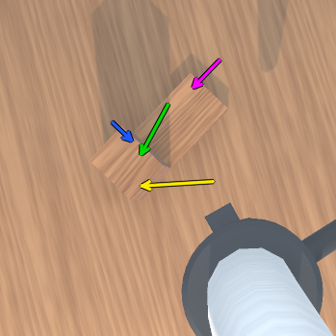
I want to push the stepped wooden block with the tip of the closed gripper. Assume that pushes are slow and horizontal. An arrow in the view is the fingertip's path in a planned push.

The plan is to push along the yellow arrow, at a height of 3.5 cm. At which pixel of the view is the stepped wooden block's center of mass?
[144, 154]

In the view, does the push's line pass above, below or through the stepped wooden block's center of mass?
Below it

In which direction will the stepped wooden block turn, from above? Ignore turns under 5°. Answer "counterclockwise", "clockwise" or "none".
clockwise
